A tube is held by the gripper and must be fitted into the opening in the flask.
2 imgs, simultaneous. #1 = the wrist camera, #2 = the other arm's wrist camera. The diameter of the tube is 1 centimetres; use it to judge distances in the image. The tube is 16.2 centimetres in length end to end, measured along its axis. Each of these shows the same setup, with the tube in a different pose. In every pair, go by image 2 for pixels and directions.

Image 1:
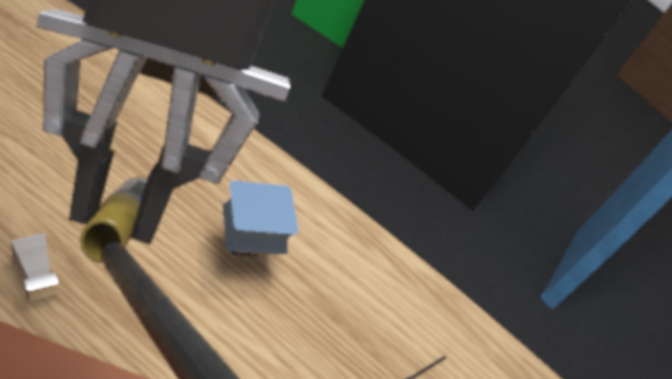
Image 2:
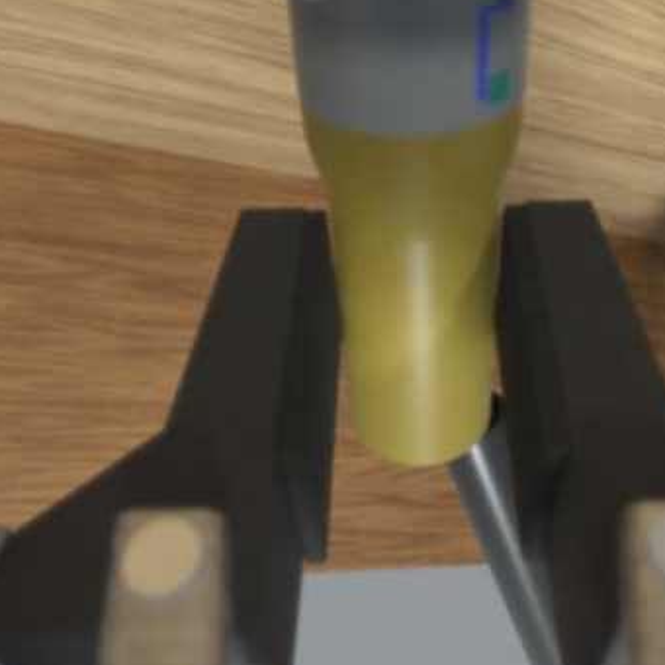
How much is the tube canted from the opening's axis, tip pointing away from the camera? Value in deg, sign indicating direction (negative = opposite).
8

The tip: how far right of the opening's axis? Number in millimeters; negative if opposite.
6

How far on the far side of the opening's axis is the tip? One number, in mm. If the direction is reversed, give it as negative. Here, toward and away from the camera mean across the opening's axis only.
3

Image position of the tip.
(467, 414)

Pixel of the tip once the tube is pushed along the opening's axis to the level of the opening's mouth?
(467, 393)

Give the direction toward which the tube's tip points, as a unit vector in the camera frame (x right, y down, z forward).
[-0.33, -0.84, -0.43]

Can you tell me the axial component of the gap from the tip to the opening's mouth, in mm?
4 mm

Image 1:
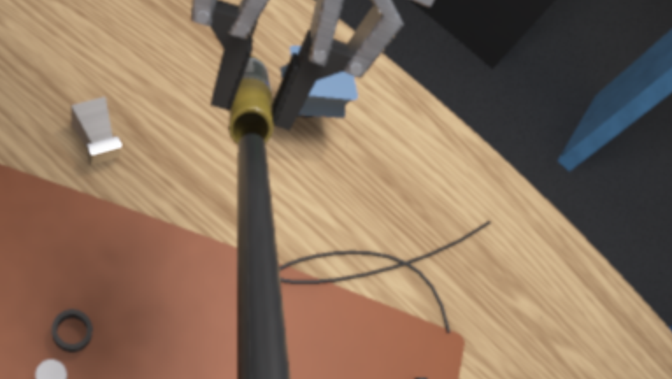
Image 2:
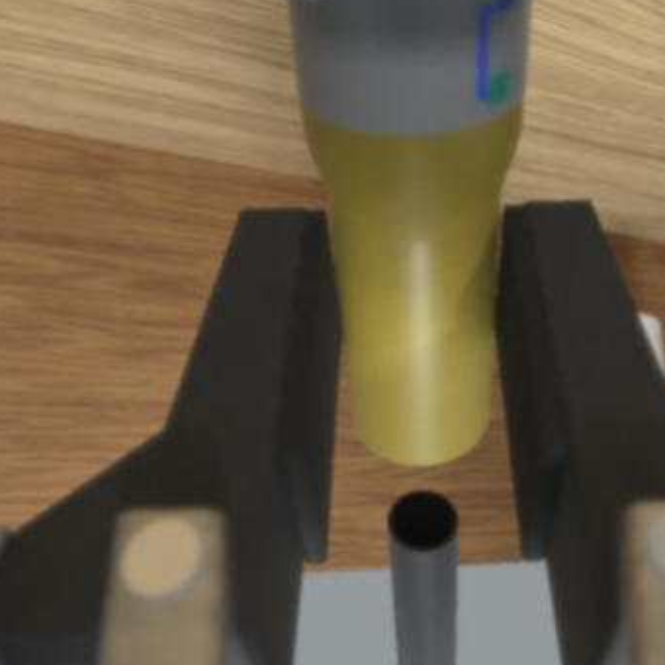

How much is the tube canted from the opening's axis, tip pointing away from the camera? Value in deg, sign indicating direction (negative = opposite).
0

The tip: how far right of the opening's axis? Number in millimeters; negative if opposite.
0

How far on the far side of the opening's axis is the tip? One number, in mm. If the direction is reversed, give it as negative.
0

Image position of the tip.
(422, 519)

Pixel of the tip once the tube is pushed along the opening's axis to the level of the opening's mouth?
(420, 411)

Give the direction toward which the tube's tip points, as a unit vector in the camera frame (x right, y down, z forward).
[-0.04, -0.81, -0.58]

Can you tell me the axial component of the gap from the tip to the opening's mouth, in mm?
22 mm
